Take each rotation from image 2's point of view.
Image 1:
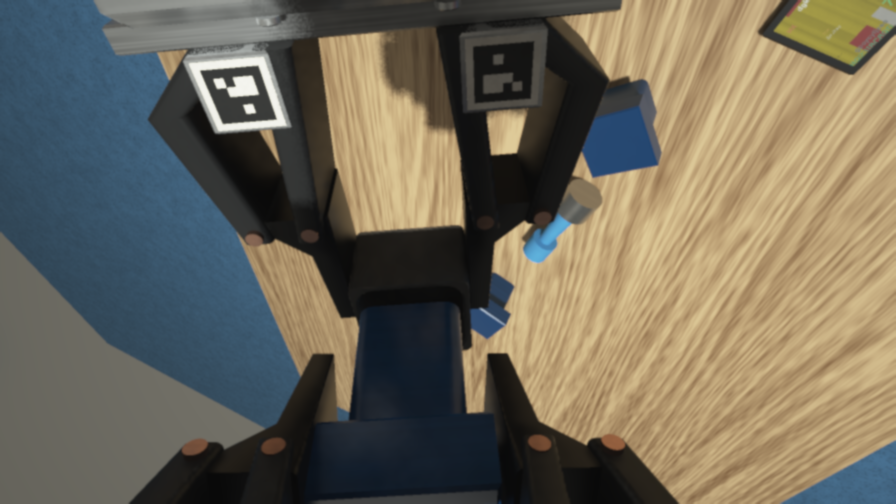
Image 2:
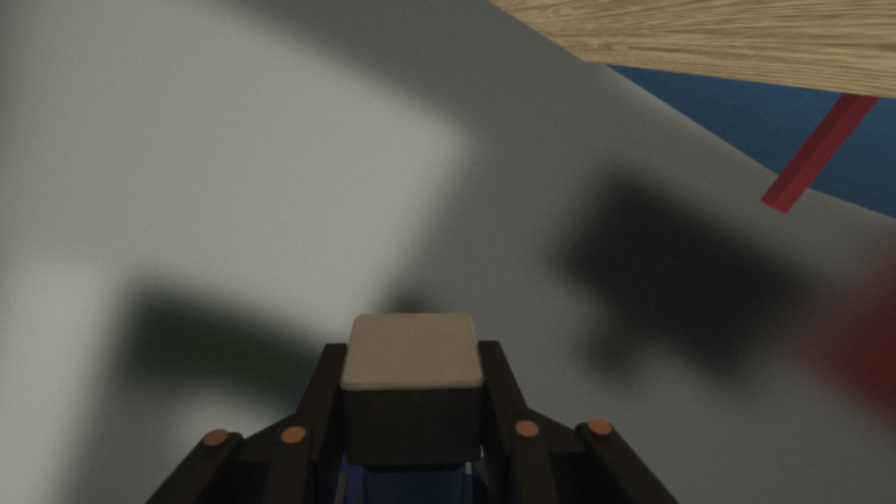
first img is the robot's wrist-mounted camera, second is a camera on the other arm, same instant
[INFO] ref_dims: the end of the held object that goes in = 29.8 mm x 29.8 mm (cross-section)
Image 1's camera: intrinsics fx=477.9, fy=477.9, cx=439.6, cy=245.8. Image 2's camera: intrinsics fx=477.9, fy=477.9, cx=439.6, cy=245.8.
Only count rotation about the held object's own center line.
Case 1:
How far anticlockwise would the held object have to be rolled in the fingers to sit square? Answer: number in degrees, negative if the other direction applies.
+7
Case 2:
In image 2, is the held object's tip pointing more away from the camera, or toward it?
toward
